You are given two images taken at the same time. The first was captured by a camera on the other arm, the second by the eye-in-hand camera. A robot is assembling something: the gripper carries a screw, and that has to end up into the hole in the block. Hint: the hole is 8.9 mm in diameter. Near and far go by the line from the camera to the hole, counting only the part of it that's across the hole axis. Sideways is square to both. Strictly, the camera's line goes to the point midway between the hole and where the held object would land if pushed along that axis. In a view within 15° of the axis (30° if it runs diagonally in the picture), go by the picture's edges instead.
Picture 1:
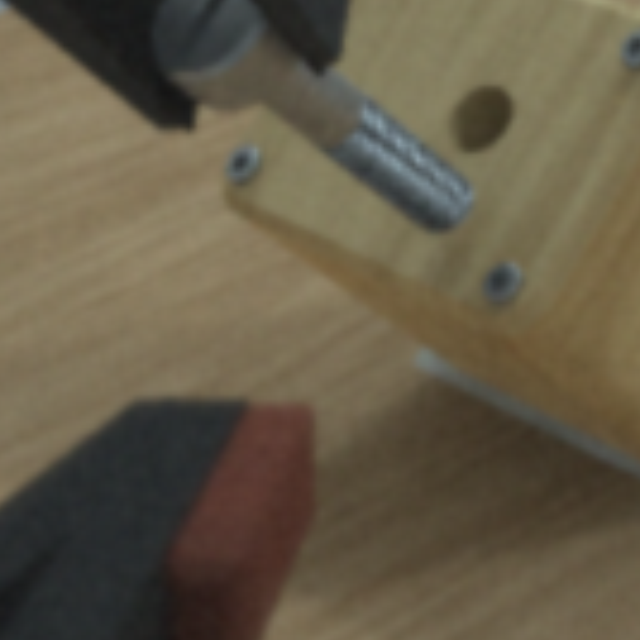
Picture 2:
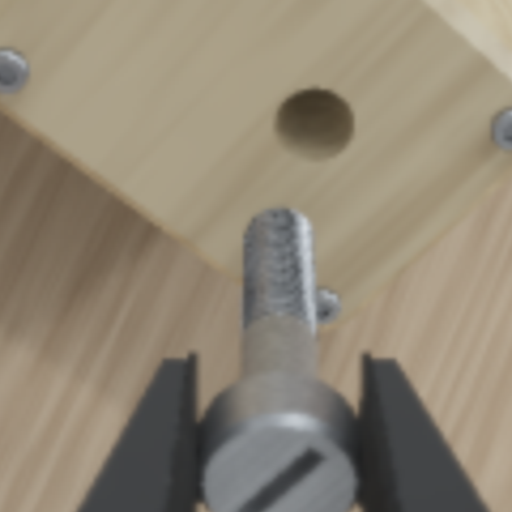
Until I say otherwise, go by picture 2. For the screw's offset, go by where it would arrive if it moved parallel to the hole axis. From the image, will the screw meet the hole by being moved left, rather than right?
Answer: No
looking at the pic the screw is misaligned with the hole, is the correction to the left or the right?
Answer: to the right
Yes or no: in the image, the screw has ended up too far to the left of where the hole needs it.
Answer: Yes
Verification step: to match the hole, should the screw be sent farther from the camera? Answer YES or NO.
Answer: NO
